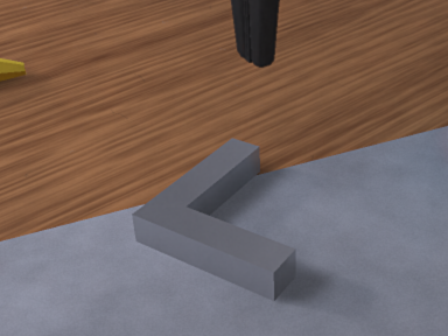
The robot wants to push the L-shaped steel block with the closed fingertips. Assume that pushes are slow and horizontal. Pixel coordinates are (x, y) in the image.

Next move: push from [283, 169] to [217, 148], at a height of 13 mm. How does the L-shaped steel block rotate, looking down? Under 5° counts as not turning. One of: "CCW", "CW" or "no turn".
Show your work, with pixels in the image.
In the image, it goes mostly left.
The center of mass is at [211, 214]. Projected to the push's height, it's at [211, 207].
The push's line passes above the center of mass.
Pushing left, above the center of mass, turns it counterclockwise.
Answer: CCW
